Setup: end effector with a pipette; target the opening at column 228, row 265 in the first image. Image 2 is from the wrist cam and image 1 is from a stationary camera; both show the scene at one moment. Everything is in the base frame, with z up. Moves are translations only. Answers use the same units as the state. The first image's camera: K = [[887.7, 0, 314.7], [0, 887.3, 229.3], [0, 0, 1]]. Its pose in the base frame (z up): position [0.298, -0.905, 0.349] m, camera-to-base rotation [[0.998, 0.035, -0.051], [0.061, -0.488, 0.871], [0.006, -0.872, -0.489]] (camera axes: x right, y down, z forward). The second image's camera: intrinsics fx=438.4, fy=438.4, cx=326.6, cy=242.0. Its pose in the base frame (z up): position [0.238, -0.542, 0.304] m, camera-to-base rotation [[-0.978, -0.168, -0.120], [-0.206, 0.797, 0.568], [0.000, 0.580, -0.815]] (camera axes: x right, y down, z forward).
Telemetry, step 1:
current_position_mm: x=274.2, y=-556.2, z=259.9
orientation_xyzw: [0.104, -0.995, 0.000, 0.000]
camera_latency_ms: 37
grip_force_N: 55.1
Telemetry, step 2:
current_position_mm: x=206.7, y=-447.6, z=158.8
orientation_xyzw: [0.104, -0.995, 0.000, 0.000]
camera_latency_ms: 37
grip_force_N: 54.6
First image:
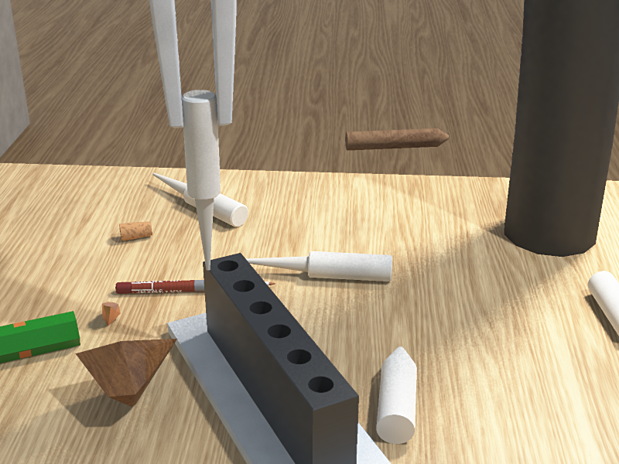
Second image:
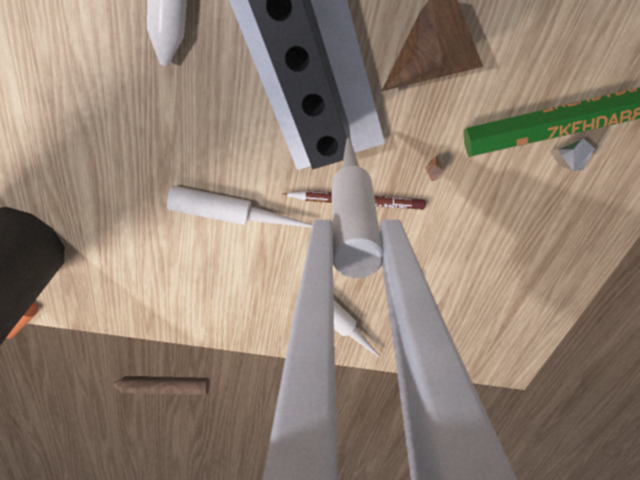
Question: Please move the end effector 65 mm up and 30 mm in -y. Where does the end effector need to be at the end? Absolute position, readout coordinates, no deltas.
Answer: x=206.7, y=-477.6, z=223.8
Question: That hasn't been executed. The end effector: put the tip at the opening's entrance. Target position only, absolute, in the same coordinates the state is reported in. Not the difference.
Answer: x=217.9, y=-440.7, z=157.6
